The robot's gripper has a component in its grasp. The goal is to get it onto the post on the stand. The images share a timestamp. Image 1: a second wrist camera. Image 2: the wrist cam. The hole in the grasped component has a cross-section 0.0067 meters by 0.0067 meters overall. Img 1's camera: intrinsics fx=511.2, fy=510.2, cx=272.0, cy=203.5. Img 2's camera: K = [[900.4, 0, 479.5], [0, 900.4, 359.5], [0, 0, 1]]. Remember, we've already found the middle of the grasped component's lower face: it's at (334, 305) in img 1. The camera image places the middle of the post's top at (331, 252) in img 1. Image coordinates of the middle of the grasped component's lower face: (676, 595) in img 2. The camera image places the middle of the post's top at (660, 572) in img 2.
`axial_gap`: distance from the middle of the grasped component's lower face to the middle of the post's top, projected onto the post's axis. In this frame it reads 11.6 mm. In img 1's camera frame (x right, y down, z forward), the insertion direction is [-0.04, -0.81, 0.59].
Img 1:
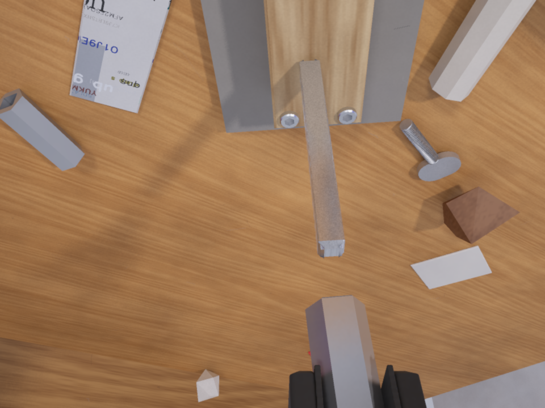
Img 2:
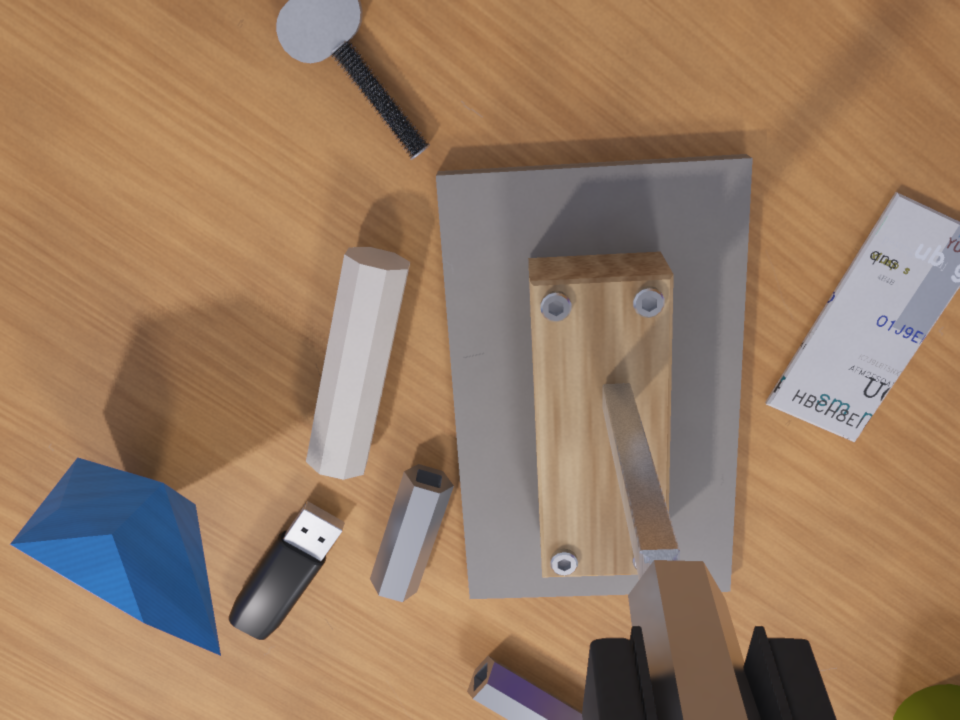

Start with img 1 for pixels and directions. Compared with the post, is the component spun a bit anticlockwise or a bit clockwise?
anticlockwise

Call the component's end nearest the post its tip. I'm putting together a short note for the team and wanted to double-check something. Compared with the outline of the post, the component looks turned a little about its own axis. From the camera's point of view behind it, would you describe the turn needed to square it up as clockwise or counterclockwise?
Clockwise

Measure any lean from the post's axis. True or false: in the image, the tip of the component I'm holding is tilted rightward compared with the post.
False

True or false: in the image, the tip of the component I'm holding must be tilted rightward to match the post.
True

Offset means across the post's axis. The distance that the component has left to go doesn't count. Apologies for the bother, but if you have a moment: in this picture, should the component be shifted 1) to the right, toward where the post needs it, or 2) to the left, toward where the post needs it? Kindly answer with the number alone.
1

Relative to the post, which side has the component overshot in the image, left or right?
Left

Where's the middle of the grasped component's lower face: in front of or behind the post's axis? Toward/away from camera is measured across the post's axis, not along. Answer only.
behind

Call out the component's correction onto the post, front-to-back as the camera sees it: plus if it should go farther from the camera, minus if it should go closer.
-4.2 mm

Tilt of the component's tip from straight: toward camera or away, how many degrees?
Toward, 3°
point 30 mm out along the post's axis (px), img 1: (347, 381)
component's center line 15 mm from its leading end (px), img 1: (345, 372)
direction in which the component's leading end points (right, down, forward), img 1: [-0.08, -0.83, 0.54]
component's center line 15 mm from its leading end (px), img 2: (690, 663)
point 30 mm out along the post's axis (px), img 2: (696, 713)
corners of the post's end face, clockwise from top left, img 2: (644, 558), (677, 557), (677, 585), (644, 586)
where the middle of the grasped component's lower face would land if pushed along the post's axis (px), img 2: (663, 549)
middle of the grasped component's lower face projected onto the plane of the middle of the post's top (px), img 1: (329, 261)

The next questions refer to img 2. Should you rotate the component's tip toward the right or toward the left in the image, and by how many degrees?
Toward the left, 2°
